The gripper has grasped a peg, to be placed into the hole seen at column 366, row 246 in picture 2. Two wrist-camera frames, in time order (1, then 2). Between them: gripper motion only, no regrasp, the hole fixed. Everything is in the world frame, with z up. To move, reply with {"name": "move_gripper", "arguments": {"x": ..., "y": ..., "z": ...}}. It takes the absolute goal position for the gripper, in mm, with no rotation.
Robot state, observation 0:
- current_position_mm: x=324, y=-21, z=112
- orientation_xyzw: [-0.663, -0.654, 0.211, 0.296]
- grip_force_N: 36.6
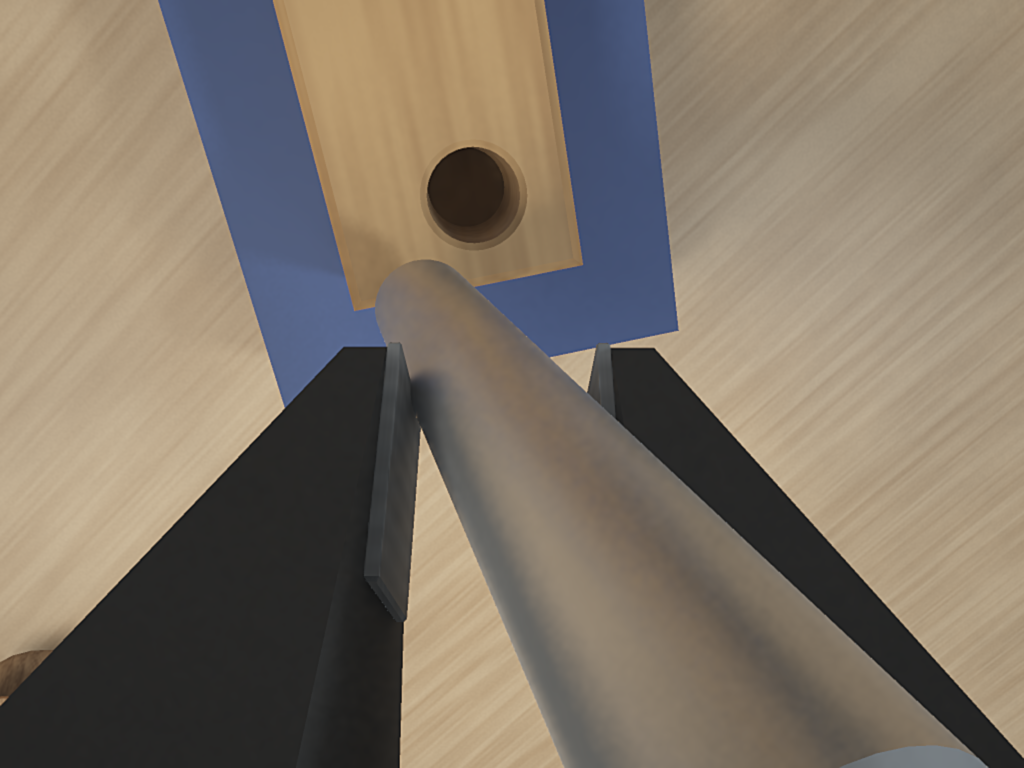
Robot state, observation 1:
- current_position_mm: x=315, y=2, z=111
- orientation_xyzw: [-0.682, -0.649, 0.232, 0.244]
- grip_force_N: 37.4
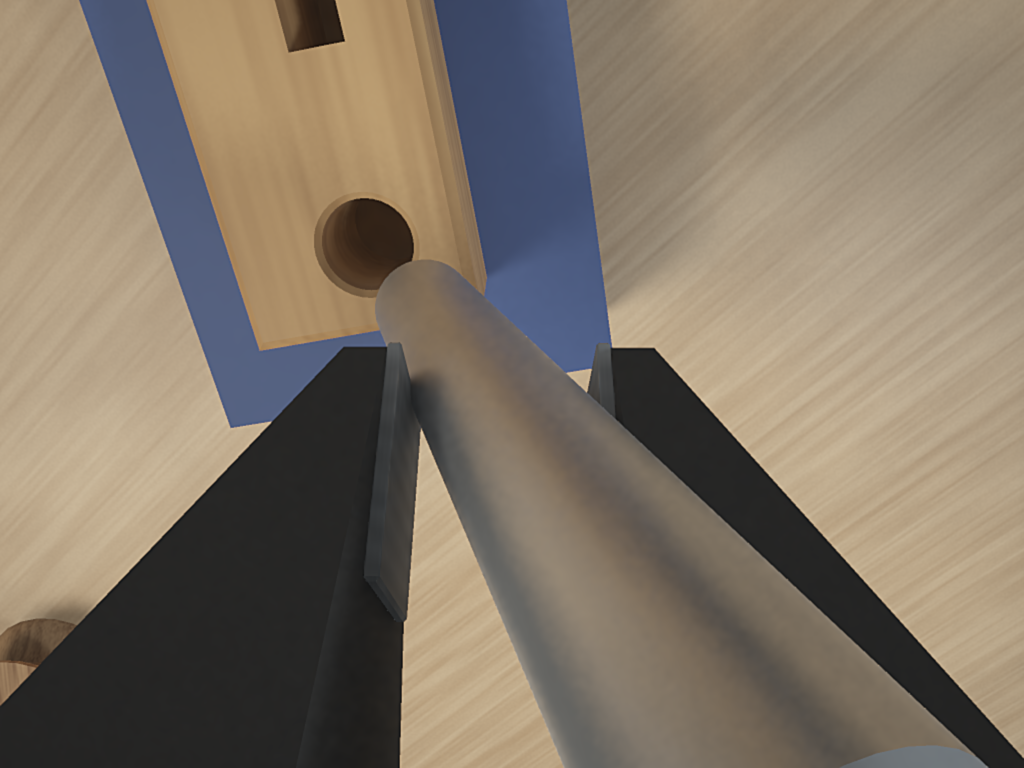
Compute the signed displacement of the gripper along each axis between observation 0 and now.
x=-9, y=23, z=-1

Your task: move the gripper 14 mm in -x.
{"name": "move_gripper", "arguments": {"x": 301, "y": 2, "z": 111}}

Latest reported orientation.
[-0.682, -0.649, 0.232, 0.244]
